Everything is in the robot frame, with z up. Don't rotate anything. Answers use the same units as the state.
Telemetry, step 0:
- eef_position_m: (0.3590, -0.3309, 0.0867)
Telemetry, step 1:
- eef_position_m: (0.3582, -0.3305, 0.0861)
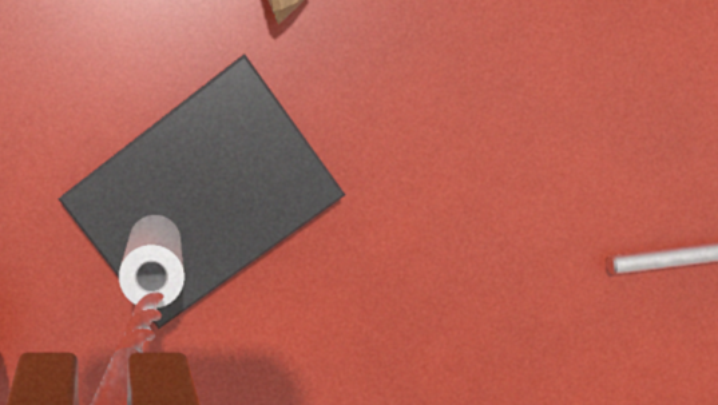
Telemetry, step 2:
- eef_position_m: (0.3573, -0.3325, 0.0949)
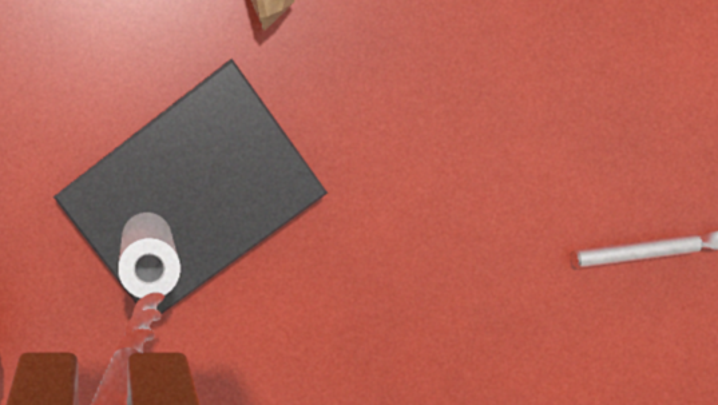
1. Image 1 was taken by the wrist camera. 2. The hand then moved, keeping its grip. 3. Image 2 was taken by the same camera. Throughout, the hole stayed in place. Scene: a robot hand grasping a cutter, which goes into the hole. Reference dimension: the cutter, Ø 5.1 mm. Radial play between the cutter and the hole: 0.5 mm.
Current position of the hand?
(0.3573, -0.3325, 0.0949)
